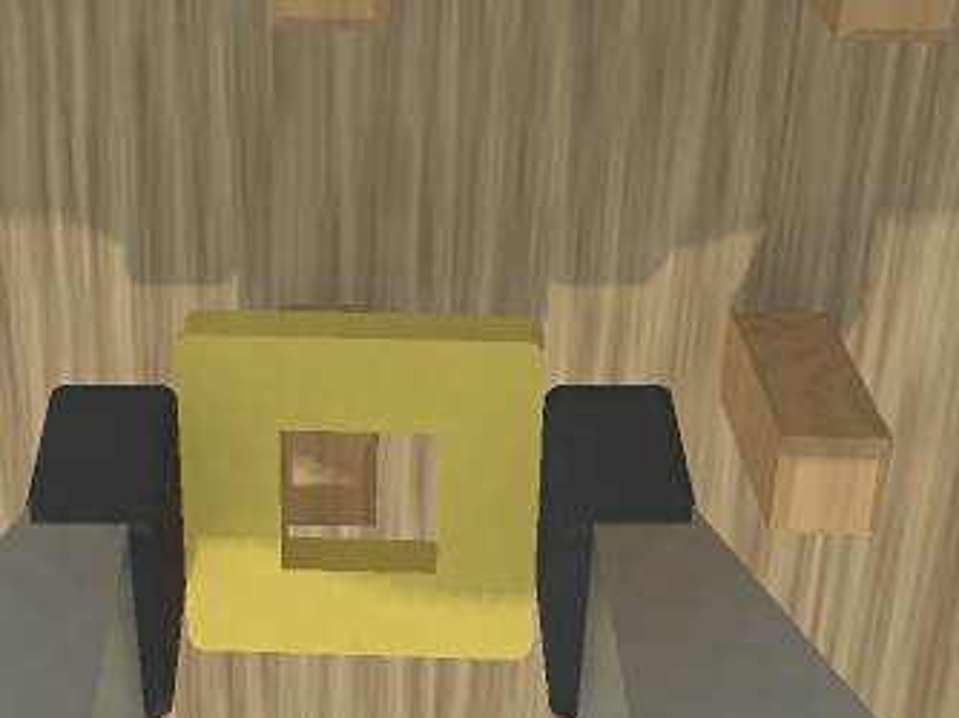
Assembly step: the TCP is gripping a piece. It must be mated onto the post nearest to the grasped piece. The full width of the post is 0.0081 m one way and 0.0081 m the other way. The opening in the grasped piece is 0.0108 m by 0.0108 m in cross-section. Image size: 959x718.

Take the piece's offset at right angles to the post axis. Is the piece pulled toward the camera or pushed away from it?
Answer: pulled

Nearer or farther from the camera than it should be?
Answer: nearer

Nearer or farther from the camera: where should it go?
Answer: farther

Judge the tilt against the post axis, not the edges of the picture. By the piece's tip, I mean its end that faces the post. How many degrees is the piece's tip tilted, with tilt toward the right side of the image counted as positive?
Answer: 3°

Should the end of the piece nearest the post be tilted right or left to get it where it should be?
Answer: left

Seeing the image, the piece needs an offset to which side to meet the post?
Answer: The left

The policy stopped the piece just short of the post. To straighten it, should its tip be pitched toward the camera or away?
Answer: Its tip should be pitched toward the camera.
